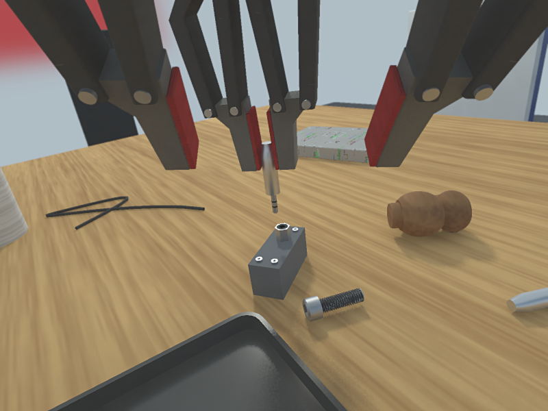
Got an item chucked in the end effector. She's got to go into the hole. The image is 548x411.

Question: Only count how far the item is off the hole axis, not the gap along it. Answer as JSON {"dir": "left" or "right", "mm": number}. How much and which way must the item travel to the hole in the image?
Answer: {"dir": "right", "mm": 3.1}

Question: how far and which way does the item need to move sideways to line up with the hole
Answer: 3.1 mm right
